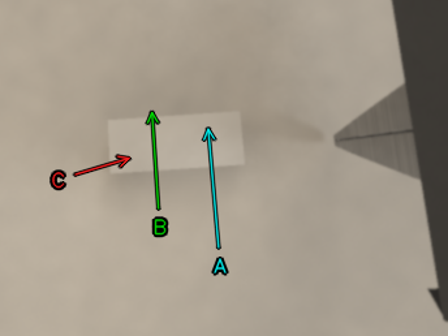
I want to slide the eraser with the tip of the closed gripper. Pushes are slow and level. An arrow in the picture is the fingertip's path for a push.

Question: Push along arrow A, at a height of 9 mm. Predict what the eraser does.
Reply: It slides, and turns counterclockwise by about 30° (seen from above).
